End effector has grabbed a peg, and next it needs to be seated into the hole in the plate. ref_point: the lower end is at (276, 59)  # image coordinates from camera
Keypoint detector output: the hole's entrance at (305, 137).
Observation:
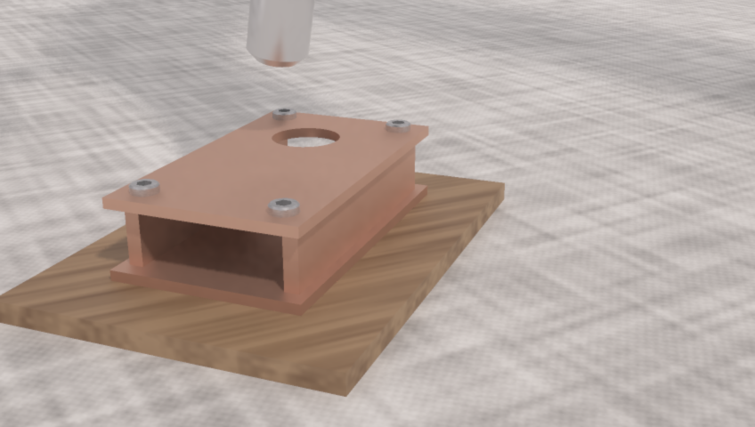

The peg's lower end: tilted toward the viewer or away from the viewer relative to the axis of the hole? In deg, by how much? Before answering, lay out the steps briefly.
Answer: Lower end at (276, 59)
10 mm back along its center line: (281, 13)
If it were straight, that would be at (274, 11)
The difference has a component of 1.2 px toward the viewer
At about 0.75 px/mm, that's 1.2 / 0.75 = 1.6 mm
Its top leans asin(1.6 / 10) = 9° that way, so its lower end points away from the viewer
Answer: Away, 9°
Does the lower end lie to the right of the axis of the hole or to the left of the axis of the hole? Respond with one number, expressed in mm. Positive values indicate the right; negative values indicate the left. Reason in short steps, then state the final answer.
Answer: Lower end at (276, 59), hole at (305, 137)
Gap along the axis ≈ 18.0 mm
Pushed straight in, it lands at (279, 140)
Its miss has a component of 26.3 px to the left
Scale that way ≈ 4.56 px/mm
Offset = 26.3 / 4.56 = 5.8 mm
Answer: -5.8
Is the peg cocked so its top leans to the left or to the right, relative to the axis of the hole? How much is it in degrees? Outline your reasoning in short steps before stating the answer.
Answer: Lower end at (276, 59)
10 mm back along its center line: (281, 13)
If it were straight, that would be at (274, 11)
The difference has a component of 6.4 px to the right
At about 4.83 px/mm, that's 6.4 / 4.83 = 1.3 mm
Its top leans asin(1.3 / 10) = 7° that way, so its lower end points to the left
Answer: Right, 7°
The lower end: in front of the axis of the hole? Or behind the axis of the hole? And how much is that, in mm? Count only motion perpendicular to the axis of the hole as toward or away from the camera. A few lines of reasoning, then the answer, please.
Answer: Lower end at (276, 59), hole at (305, 137)
Gap along the axis ≈ 18.0 mm
Pushed straight in, it lands at (279, 140)
Its miss has a component of 2.7 px toward the viewer
Scale that way ≈ 1.27 px/mm
Offset = 2.7 / 1.27 = 2.1 mm
Answer: In front, 2.1 mm
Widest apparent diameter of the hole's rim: 68 px
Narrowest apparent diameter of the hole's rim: 19 px
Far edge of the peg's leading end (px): (277, 51)
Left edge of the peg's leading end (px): (254, 56)
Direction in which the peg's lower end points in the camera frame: [-0.15, 0.86, 0.48]
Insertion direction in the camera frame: [0.00, 0.94, 0.35]
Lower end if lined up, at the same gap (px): (303, 56)
